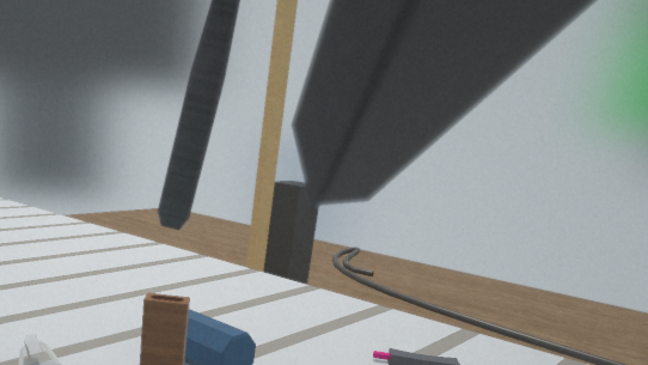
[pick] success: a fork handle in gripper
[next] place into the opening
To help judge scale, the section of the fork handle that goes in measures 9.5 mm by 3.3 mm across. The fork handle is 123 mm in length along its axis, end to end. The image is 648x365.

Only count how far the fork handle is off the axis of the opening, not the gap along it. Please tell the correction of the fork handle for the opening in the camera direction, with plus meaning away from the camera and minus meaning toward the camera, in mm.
+12.1 mm
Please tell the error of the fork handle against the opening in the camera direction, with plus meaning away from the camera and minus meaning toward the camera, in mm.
-12.1 mm
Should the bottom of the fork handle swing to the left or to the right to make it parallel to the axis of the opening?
Right
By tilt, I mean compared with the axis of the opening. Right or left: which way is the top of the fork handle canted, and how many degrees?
Right, 10 degrees
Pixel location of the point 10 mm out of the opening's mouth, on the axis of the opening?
(169, 268)
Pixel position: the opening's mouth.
(167, 298)
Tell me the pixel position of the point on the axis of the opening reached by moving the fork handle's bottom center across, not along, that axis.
(173, 220)
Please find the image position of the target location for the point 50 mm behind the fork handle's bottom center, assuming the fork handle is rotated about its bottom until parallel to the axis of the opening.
(184, 41)
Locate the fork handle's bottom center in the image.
(170, 227)
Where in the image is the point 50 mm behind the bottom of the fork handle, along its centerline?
(214, 45)
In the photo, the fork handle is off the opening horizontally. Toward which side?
The left side
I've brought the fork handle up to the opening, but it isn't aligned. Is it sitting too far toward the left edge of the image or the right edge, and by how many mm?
The left edge, 0.7 mm
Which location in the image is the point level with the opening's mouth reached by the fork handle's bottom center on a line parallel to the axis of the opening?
(164, 309)
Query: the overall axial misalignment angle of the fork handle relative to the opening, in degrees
10°
